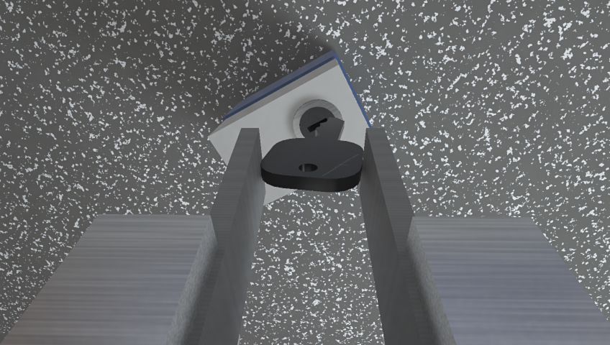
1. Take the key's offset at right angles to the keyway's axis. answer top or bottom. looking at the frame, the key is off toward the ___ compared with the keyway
top
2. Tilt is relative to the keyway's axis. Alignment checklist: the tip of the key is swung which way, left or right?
right
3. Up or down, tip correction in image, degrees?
Down 3°
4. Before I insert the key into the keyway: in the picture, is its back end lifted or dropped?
Dropped
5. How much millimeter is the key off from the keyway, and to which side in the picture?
5 mm to the right
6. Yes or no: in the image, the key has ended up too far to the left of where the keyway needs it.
No
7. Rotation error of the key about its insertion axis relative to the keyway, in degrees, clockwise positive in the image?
+28
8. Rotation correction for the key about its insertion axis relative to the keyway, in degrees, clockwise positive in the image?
-28
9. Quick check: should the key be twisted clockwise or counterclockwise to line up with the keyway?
counterclockwise
